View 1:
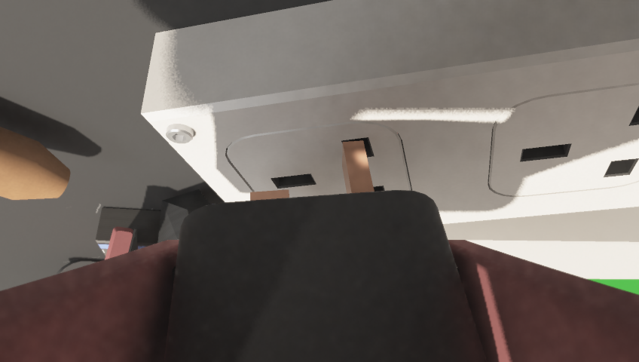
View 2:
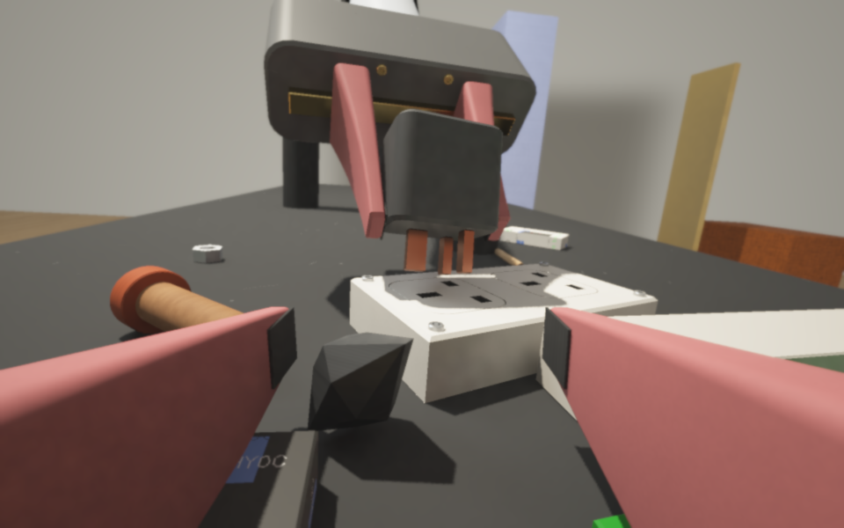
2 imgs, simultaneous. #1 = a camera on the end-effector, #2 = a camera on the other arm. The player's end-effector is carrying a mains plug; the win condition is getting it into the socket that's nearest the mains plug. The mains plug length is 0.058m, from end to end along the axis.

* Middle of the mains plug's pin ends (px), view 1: [305, 193]
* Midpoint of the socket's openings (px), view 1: [325, 177]
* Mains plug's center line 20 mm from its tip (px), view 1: [313, 272]
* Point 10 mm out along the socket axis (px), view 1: [325, 218]
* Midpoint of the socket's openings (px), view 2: [445, 293]
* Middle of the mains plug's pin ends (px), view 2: [431, 272]
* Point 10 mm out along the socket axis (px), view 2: [447, 269]
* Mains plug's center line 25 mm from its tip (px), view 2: [435, 212]
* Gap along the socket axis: 6.9 mm
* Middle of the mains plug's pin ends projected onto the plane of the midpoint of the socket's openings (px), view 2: [430, 288]
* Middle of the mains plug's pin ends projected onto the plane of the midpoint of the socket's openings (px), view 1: [306, 164]

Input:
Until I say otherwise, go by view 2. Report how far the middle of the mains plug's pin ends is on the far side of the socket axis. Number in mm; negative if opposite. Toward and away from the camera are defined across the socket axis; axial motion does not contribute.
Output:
4.5

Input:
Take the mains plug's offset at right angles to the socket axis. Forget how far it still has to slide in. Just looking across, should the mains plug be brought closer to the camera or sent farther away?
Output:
closer

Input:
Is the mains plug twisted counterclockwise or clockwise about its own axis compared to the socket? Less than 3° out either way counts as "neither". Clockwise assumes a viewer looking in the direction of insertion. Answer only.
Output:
Clockwise

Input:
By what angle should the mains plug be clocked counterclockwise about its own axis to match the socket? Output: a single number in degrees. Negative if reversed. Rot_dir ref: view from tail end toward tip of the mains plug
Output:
14

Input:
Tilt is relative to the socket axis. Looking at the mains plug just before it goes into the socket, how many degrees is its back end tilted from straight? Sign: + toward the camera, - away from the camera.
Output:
-18°

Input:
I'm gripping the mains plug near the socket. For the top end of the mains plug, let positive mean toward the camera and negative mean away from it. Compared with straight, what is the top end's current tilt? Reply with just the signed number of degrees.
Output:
-18

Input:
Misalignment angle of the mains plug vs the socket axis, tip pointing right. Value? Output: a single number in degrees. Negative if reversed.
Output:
1
